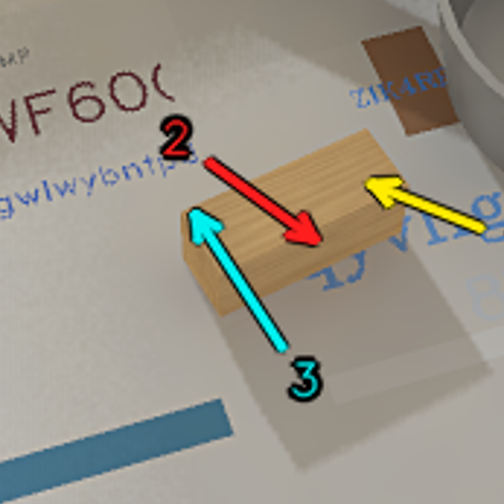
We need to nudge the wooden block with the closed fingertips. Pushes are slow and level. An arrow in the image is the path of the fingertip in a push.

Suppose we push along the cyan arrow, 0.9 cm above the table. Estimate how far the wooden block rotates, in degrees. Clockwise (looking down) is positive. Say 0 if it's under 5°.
55
